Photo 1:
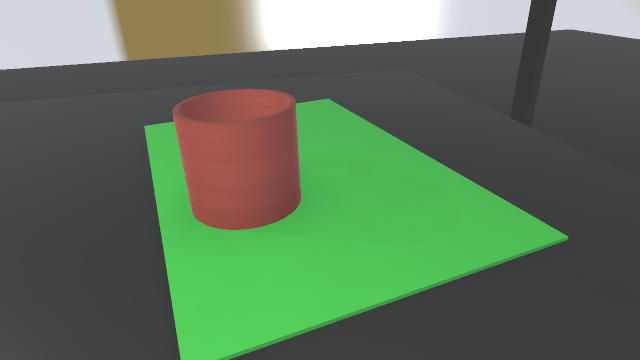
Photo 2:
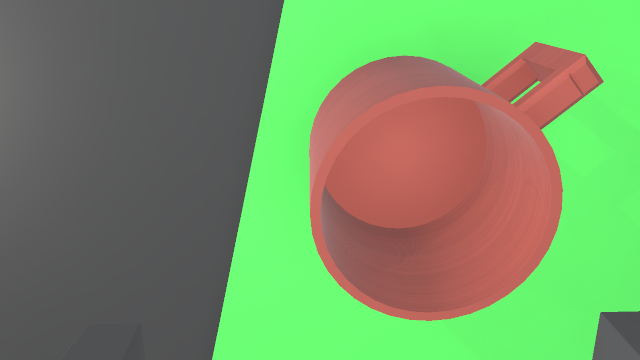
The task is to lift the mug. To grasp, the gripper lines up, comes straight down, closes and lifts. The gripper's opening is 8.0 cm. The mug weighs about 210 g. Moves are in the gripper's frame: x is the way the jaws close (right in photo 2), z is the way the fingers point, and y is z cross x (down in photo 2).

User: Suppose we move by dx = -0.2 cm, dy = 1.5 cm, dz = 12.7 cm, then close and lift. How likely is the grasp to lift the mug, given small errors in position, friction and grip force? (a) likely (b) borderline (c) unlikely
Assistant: a
